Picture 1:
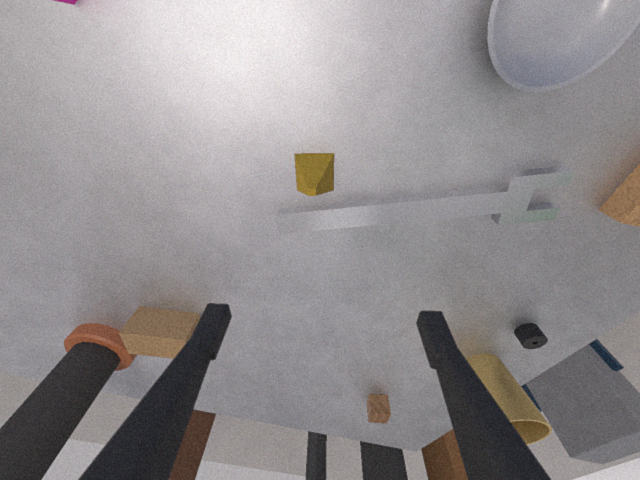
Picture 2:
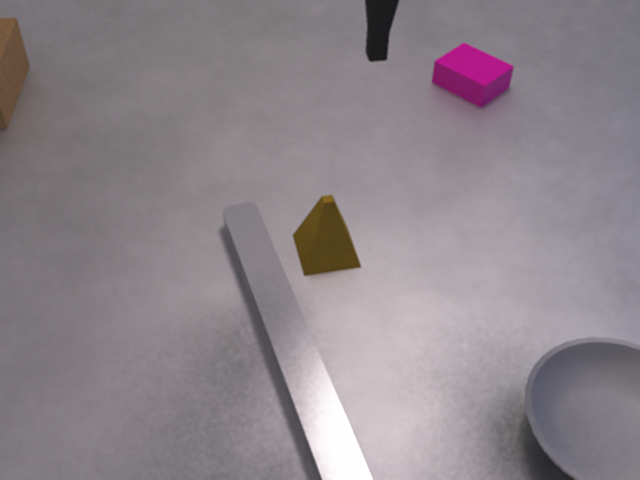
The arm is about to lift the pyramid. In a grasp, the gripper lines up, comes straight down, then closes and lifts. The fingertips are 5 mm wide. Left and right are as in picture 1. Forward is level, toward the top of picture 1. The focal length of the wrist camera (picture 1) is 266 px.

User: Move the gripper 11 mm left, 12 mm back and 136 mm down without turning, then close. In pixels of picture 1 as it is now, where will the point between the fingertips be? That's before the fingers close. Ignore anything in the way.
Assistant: (313, 190)

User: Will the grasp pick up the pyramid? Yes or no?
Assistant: Yes

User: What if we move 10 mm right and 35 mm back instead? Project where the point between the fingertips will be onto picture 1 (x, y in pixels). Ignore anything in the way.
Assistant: (344, 367)

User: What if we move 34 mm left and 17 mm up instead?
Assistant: (215, 354)

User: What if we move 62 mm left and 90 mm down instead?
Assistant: (230, 200)

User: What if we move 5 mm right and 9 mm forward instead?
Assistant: (338, 296)

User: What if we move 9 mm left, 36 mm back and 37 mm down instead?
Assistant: (307, 303)

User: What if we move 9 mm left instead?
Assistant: (299, 312)

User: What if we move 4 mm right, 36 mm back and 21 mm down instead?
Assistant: (331, 327)

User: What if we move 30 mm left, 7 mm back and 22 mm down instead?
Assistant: (258, 282)
